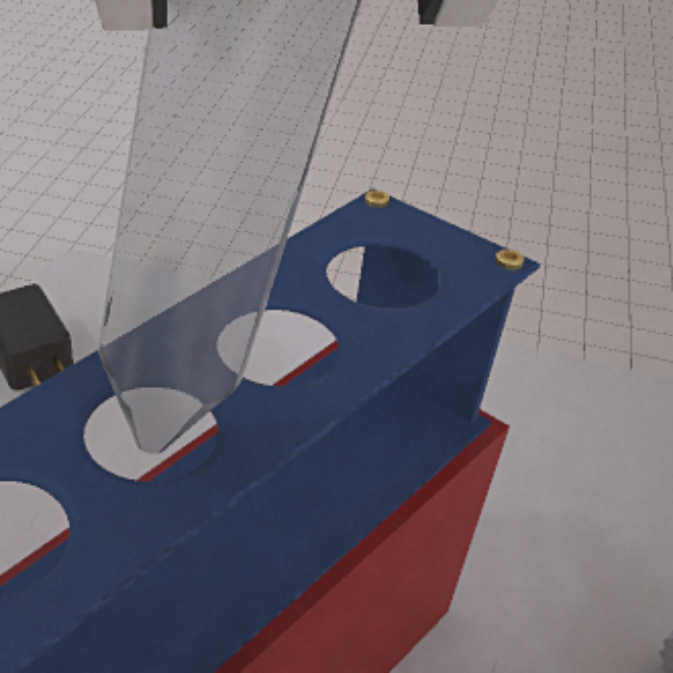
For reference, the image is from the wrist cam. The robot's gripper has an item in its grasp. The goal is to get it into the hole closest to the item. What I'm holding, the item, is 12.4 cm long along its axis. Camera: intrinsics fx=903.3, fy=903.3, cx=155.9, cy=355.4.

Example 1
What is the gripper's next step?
Tilt the item's rear end 10 degrees left and 2 degrees away from the camera, pivoting on its bottom. Shift the item 4.7 mm away from the camera. Then push it straight in.
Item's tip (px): (151, 440)
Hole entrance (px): (150, 426)
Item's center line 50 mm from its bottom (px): (200, 235)
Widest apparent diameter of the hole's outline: 135 px
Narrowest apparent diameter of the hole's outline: 96 px
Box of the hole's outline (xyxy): [83, 381, 218, 477]
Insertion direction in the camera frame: [0.02, 0.76, 0.65]
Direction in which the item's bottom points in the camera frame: [-0.16, 0.72, 0.67]
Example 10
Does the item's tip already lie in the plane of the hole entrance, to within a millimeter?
Yes
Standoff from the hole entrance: 0.8 mm
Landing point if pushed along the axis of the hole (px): (151, 443)
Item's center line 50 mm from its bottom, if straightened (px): (143, 226)
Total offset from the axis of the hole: 4.7 mm
